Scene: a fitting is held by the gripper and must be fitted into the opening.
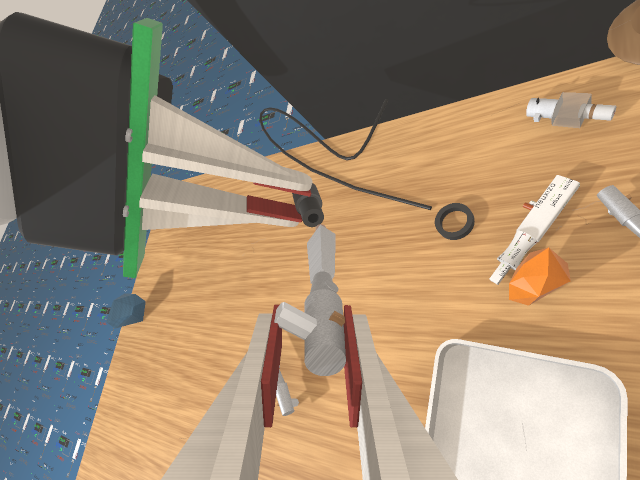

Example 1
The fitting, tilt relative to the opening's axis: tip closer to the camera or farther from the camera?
Farther

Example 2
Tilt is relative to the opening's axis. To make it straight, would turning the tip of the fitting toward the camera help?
Yes

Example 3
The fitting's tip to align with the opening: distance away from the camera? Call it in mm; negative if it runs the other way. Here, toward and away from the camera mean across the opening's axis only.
0.2
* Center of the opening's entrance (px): (313, 218)
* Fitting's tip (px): (320, 229)
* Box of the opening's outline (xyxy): [307, 213, 318, 222]
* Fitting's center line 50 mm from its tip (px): (322, 293)
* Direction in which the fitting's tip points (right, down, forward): [-0.01, -0.43, 0.90]
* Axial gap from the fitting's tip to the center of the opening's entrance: 9.8 mm
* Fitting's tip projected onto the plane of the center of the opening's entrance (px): (316, 216)
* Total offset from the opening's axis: 1.6 mm
